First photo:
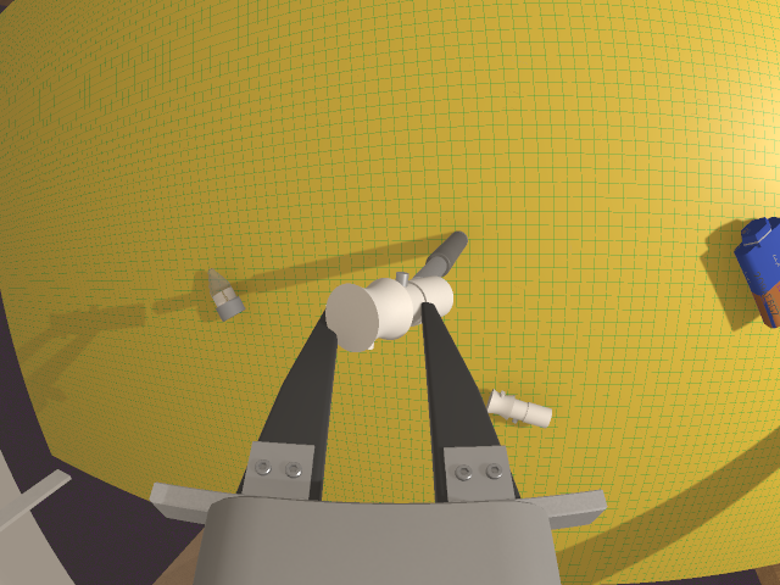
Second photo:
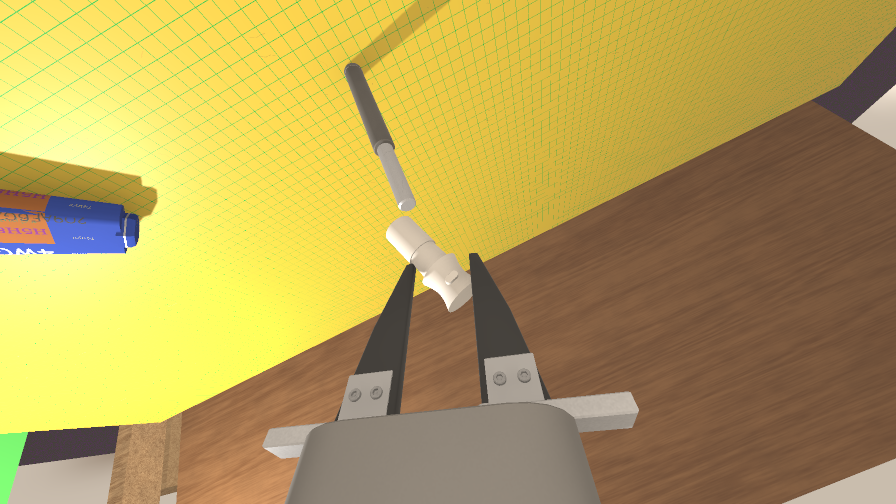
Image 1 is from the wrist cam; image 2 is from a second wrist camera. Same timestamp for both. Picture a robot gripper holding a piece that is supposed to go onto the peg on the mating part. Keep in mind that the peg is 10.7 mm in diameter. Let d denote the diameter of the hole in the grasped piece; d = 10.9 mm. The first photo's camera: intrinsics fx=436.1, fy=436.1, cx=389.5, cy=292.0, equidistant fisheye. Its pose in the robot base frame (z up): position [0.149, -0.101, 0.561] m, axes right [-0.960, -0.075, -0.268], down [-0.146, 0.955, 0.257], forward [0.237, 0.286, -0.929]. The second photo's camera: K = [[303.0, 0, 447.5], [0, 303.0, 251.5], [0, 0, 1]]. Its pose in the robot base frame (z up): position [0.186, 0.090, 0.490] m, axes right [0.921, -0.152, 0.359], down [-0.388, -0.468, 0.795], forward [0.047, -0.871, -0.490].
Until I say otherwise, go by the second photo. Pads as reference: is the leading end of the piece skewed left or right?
Left

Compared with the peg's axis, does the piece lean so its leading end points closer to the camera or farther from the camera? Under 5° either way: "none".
none

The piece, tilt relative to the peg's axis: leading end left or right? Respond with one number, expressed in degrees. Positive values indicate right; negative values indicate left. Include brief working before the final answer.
Leading end at [398, 228]
50 mm back along its center line: [458, 289]
If it were straight, that would be at [427, 306]
The difference has a component of 35.6 px right
At about 2.03 px/mm, that's 35.6 / 2.03 = 17.5 mm
Its back end leans asin(17.5 / 50) = 20° that way, so its leading end points left
Final answer: -20

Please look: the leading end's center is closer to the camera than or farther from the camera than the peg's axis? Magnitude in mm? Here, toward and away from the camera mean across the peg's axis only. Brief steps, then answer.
The second photo: leading end at [398, 228], peg at [407, 205]
The first photo: leading end at [435, 296], peg at [418, 288]
Let g be the gap along the axis, d the offset away from the second photo's camera, and s the offset to the right in the second photo
s ≈ -9.6 mm
In the second photo it looks 9.6 mm out along the axis: 0.76 g + 0.64 d + 0.02 s = 9.6
In the first photo it looks -1.9 mm out along the axis: 0.32 g - 0.82 d + 0.47 s = -1.9
Solving: g = 11.7 mm, d = 1.4 mm
Final answer: Farther, 1.4 mm

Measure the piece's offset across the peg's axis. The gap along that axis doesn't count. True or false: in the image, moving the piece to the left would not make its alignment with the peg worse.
False

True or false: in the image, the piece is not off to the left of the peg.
False
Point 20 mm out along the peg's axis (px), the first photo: [408, 300]
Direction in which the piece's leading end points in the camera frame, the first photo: [0.58, -0.12, 0.81]
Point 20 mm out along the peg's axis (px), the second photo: [418, 232]
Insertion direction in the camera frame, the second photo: [-0.36, -0.79, 0.49]
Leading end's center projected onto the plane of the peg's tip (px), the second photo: [393, 213]
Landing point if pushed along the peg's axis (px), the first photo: [439, 289]
